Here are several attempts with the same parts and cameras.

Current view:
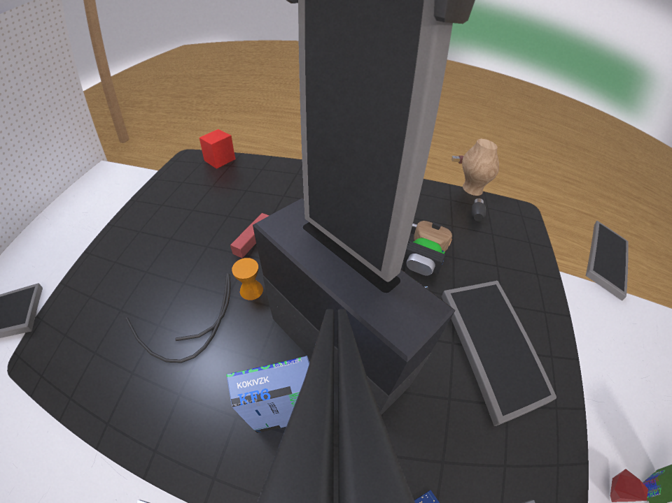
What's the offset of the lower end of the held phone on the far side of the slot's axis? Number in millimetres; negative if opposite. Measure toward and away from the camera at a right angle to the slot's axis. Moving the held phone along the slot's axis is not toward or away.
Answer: 0.0
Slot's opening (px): (348, 251)
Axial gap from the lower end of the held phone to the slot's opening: 6.5 mm

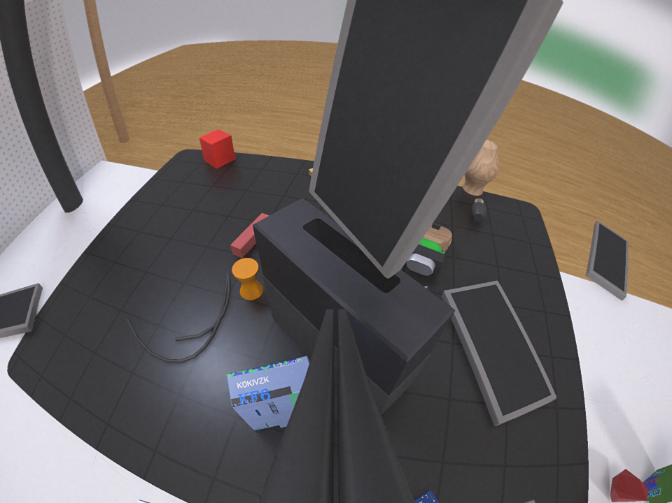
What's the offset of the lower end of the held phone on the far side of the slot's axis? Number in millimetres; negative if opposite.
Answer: -1.1
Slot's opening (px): (348, 251)
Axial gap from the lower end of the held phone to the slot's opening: 19.3 mm

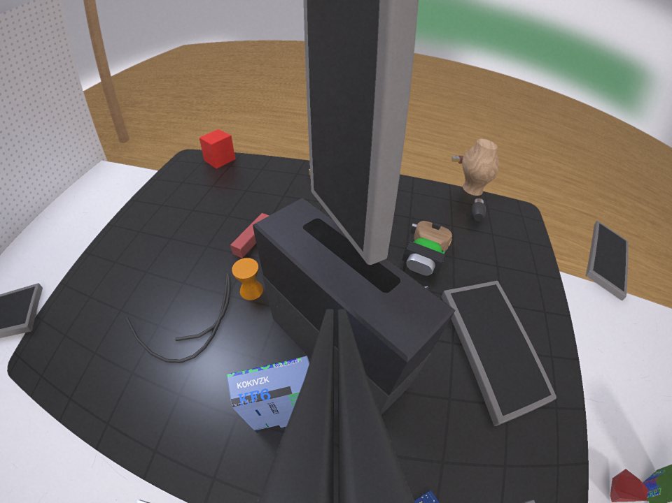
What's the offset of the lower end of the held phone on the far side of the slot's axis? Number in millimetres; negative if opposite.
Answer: 1.0
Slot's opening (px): (348, 251)
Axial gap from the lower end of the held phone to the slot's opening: 21.9 mm

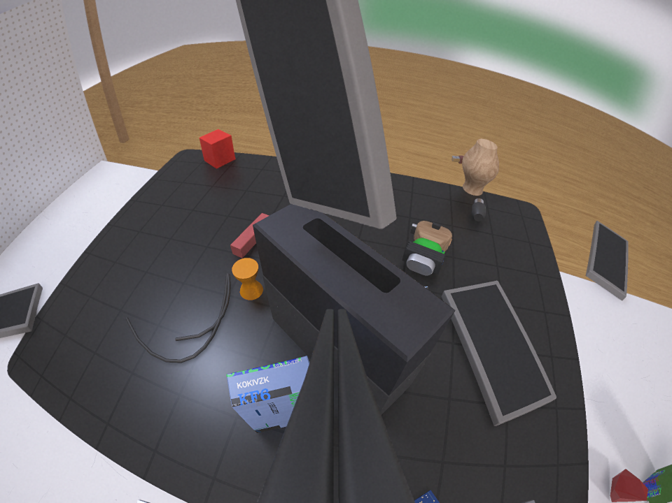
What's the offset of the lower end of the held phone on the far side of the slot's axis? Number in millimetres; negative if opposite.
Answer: -6.6
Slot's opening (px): (348, 251)
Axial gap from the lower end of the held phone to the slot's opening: 35.3 mm
